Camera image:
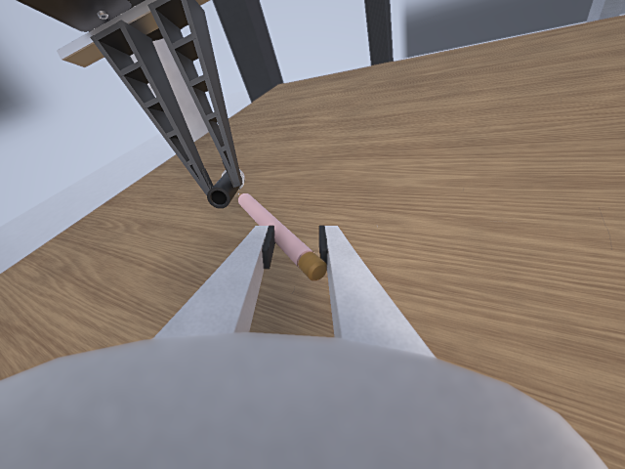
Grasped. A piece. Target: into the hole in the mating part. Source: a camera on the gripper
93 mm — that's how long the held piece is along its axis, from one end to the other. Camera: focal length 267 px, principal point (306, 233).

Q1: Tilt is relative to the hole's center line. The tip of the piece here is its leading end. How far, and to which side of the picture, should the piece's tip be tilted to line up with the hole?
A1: 30° to the right
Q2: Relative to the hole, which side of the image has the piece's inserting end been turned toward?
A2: Left
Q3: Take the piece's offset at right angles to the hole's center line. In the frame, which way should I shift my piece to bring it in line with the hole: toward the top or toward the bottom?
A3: bottom
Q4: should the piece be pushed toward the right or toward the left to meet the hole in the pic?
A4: toward the left
